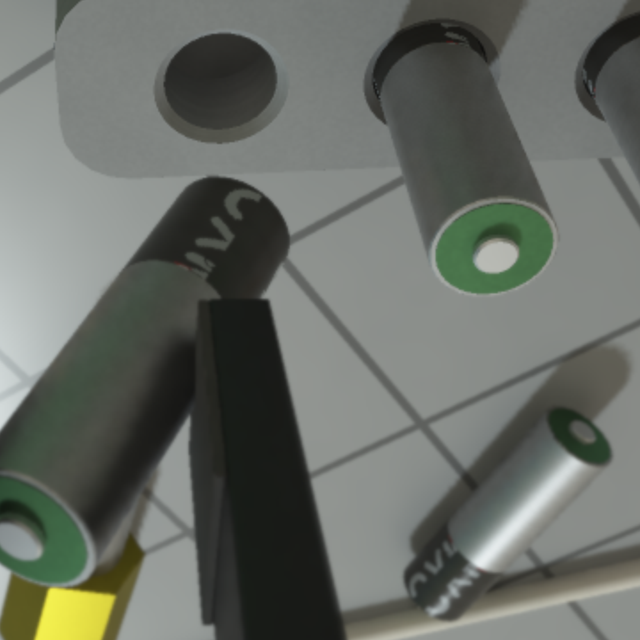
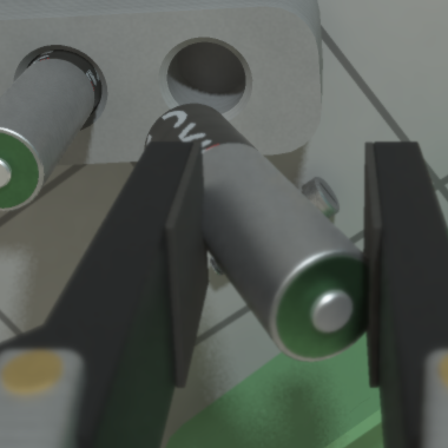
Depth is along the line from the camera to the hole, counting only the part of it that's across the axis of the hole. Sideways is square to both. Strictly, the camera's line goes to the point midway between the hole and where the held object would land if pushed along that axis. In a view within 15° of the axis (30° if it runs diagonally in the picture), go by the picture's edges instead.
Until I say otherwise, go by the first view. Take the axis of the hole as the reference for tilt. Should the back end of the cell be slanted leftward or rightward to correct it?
It should be slanted rightward.
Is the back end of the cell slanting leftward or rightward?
It slants leftward.
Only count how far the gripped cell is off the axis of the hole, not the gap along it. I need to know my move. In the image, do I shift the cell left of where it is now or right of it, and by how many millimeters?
Right of it, 0.9 mm
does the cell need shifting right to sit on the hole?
yes
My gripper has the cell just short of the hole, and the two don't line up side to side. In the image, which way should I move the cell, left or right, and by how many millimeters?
Right, 0.9 mm
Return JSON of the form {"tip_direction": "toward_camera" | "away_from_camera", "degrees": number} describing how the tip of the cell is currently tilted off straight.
{"tip_direction": "away_from_camera", "degrees": 5}
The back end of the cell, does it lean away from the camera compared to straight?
No
